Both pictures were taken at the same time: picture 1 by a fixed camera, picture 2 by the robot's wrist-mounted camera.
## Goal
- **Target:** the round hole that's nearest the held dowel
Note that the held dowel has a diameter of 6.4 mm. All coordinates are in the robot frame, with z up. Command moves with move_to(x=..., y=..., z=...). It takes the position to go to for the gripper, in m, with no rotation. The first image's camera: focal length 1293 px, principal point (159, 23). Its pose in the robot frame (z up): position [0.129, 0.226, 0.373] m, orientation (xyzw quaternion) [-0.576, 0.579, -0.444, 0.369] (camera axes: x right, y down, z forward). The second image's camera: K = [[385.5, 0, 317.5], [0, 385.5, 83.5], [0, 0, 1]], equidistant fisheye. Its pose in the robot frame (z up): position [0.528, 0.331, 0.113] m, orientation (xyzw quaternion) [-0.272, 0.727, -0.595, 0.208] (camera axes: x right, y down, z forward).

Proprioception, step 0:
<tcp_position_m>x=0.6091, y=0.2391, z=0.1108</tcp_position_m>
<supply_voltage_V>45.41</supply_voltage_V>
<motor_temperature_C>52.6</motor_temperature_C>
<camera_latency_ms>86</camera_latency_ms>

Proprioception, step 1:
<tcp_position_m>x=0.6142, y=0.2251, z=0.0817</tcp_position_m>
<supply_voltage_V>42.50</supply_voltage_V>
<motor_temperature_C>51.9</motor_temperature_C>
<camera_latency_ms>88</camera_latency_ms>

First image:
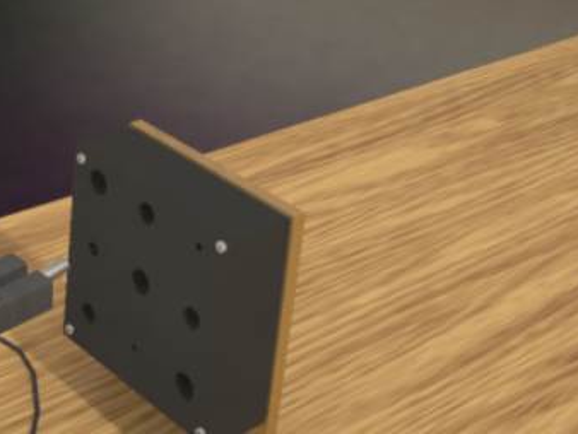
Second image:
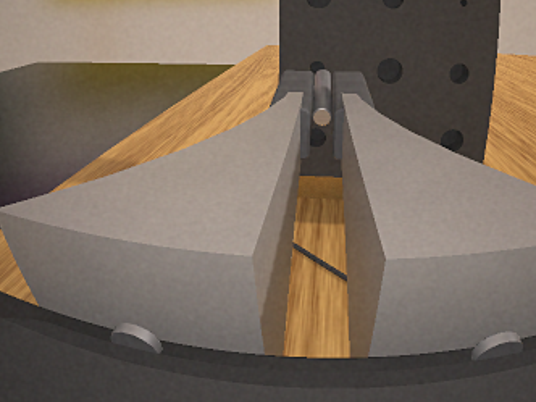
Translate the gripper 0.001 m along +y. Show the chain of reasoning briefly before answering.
Now at x=0.6142, y=0.2251, z=0.0817
Move by x=0.0000, y=0.0010, z=0.0000
x: 0.6142 + 0.0000 = 0.6142
y: 0.2251 + 0.0010 = 0.2261
z: 0.0817 + 0.0000 = 0.0817
So: move_to(x=0.6142, y=0.2261, z=0.0817)
